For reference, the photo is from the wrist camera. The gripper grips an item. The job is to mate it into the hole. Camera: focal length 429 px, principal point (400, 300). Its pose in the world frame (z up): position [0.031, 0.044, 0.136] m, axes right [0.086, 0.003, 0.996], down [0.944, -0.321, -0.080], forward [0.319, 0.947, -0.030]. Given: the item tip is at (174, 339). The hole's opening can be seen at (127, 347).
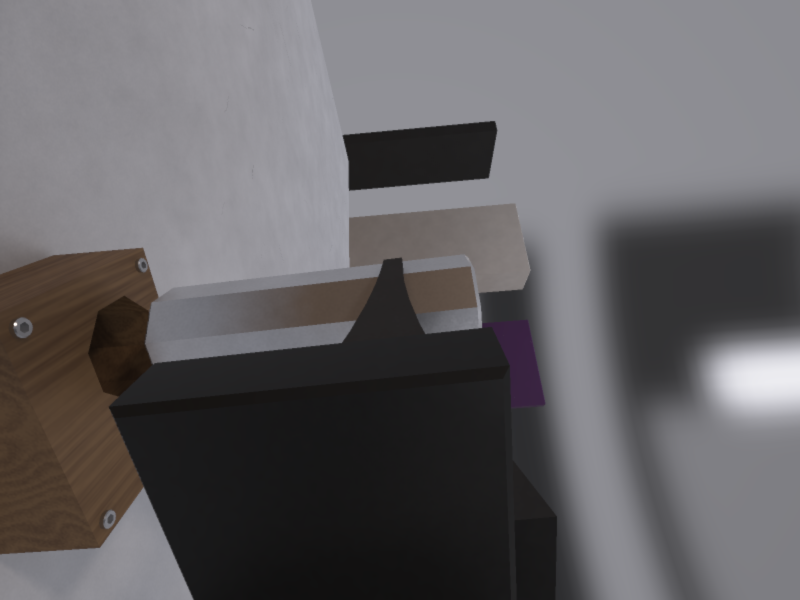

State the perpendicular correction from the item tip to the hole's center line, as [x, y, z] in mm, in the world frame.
[1.7, -0.2, 0.0]
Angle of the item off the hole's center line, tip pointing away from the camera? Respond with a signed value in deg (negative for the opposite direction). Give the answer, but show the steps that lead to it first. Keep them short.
Tip at (174, 339)
50 mm back along its center line: (315, 323)
If it were straight, that would be at (316, 328)
The difference has a component of 0.5 px closer to the camera
At about 0.67 px/mm, that's 0.5 / 0.67 = 0.7 mm
Its back end leans asin(0.7 / 50) = 1° that way, so its tip points farther from the camera
So: +1
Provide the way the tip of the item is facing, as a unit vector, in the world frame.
[0.03, 0.00, -1.00]
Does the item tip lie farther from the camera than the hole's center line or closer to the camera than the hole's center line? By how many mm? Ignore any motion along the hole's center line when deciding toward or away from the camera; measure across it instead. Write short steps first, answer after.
Tip at (174, 339), hole at (127, 347)
Gap along the axis ≈ 17.2 mm
Pushed straight in, it lands at (126, 343)
Its miss has a component of 0.9 px closer to the camera
Scale that way ≈ 1.92 px/mm
Offset = 0.9 / 1.92 = 0.5 mm
So: 0.5 mm closer
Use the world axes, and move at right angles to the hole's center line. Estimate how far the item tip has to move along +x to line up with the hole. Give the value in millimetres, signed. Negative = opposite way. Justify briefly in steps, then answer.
Move down in the image ≈ 1.6 mm, along [0.93, -0.37, 0.00]
Move farther from the camera ≈ 0.5 mm, along [0.37, 0.93, 0.00]
x: 1.6 × 0.93 + 0.5 × 0.37 = 1.7 mm
So: +1.7
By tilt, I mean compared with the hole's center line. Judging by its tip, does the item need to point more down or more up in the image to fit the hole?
up
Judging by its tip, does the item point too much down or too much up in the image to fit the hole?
down
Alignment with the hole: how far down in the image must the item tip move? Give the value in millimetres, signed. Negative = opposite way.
+1.6
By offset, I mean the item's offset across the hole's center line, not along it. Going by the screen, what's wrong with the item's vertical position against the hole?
It's high
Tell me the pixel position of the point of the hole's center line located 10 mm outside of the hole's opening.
(155, 345)
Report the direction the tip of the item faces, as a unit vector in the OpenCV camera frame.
[-0.99, 0.11, 0.04]
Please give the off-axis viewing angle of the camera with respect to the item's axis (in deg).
59
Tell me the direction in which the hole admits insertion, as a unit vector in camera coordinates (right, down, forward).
[-1.00, 0.08, 0.03]
